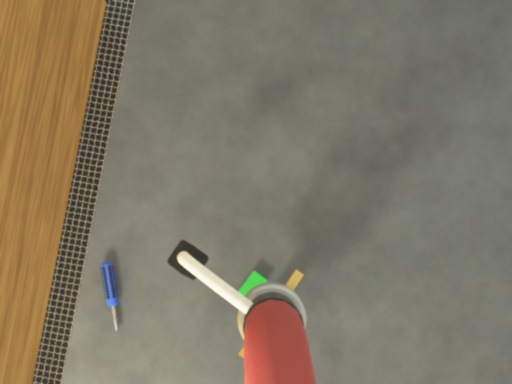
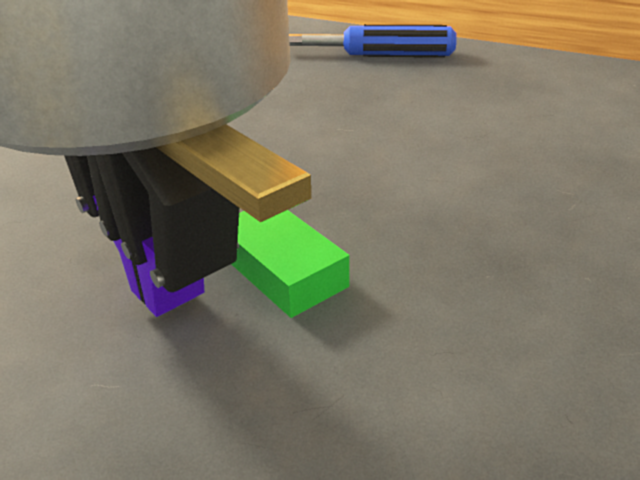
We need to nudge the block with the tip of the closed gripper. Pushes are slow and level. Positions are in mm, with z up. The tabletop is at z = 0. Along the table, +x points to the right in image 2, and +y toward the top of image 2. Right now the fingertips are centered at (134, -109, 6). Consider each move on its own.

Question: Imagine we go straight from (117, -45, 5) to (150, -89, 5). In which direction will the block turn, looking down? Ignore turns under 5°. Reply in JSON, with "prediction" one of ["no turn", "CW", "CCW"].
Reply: {"prediction": "CCW"}

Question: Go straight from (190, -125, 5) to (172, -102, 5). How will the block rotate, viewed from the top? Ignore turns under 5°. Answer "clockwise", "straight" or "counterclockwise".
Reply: straight

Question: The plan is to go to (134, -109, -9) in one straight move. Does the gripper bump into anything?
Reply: Yes

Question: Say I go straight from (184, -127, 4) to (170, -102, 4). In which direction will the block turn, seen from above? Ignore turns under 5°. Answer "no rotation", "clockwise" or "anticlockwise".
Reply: no rotation

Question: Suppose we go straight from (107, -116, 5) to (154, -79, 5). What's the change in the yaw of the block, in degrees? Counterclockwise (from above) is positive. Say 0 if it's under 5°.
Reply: -40

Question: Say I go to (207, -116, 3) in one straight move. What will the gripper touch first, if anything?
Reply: The block

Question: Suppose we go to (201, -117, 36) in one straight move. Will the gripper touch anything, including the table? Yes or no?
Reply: No

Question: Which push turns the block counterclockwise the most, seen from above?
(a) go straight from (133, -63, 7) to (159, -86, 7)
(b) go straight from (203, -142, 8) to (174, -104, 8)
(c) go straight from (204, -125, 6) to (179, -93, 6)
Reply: (c)

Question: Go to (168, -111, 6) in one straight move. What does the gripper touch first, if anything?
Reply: The block
